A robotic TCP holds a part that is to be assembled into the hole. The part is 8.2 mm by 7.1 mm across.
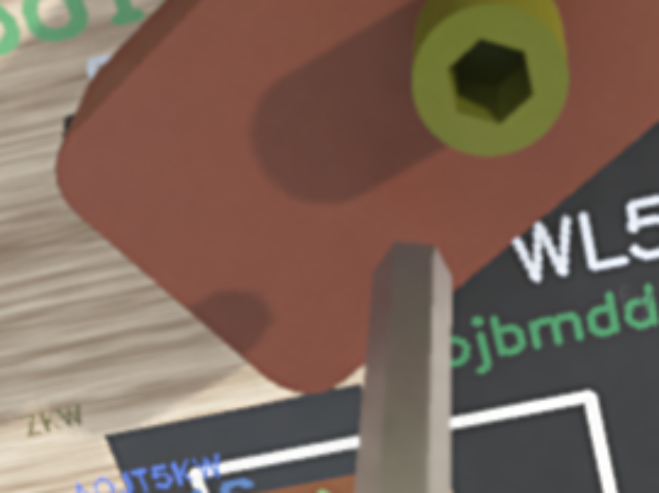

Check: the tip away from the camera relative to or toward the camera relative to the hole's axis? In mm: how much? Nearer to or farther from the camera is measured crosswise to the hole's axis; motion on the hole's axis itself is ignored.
Away, 20.0 mm

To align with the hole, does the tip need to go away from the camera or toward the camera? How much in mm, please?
Toward, 20.0 mm

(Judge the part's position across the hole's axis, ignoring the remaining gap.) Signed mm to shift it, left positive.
-7.7 mm

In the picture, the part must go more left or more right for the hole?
More right

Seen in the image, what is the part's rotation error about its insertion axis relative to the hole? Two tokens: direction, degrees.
anticlockwise 13

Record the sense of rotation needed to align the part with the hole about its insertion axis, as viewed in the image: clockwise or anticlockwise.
clockwise

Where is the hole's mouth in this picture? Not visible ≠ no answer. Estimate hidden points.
(490, 82)

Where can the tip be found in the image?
(412, 271)

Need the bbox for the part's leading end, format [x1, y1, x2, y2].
[380, 244, 444, 298]

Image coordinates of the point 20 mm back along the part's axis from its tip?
(407, 370)

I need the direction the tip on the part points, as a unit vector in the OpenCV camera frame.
[0.04, -0.62, 0.79]

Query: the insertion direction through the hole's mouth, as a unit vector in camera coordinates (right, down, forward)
[0.04, -0.62, 0.79]

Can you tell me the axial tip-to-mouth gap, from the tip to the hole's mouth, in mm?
1.3 mm

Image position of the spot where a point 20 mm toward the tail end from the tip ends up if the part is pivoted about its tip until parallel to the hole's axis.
(407, 370)

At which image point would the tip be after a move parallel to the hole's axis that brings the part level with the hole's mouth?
(412, 265)
